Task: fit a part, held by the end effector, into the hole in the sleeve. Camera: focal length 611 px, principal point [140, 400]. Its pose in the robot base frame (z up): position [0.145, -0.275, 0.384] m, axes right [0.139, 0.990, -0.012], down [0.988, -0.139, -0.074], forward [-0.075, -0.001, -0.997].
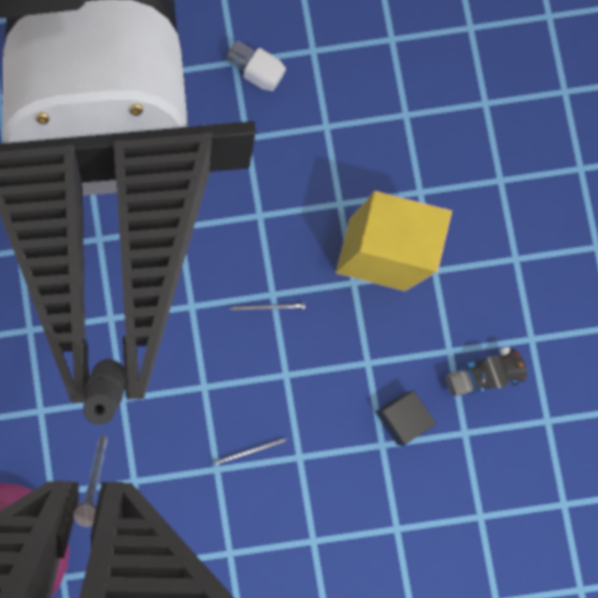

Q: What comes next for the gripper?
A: Shift the part 3.1 mm to the left. Then guide it straight in.
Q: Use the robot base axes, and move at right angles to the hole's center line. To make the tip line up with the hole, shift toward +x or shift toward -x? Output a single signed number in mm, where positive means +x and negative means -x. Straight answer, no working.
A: -1.1
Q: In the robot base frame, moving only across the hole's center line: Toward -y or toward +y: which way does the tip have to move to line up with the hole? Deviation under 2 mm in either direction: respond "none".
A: -y
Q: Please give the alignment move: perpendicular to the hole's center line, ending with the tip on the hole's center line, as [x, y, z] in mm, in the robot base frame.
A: [-1.1, -2.9, 0.2]
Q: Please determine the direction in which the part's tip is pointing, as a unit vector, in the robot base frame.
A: [-0.35, 0.06, -0.94]
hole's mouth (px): [99, 409]
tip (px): [104, 434]
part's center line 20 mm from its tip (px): [97, 462]
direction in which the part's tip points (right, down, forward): [0.02, -0.28, 0.96]
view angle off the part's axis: 20.1°
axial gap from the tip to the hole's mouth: 20.1 mm
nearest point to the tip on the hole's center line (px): [92, 432]
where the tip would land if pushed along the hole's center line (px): [109, 412]
